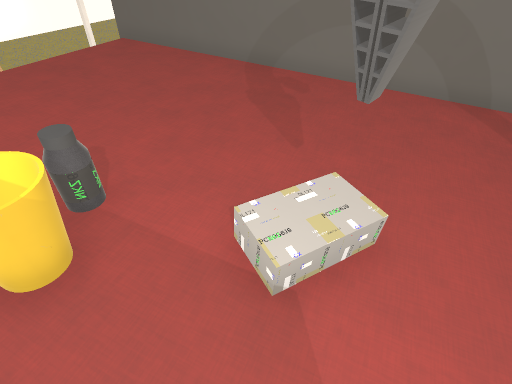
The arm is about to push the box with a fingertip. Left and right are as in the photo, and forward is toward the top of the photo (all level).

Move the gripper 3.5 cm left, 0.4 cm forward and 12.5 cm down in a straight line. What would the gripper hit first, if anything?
The box
